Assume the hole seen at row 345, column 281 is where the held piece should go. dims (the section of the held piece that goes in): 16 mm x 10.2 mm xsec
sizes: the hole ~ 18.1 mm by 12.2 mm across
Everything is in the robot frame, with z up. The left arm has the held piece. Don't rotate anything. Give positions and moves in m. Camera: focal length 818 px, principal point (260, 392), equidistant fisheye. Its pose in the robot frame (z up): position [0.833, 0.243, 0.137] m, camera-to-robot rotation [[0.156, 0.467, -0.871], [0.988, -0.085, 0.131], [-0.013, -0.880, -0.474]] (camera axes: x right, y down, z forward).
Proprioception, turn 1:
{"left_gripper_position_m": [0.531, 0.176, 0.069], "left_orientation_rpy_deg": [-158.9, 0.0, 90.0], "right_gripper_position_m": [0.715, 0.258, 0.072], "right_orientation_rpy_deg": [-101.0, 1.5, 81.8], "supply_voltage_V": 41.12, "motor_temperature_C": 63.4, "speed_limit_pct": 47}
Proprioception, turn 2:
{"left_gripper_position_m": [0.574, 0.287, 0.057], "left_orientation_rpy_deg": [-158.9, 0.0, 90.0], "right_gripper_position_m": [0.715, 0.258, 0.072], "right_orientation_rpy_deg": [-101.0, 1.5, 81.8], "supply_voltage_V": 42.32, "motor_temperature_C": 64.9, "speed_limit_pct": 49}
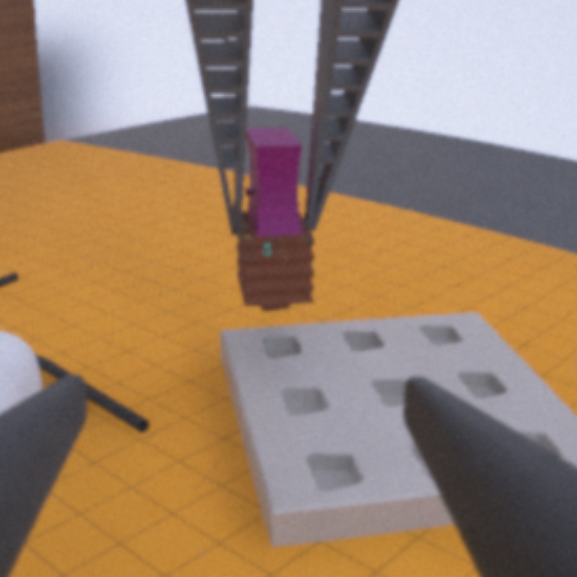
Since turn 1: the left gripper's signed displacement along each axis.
[0.043, 0.111, -0.012]
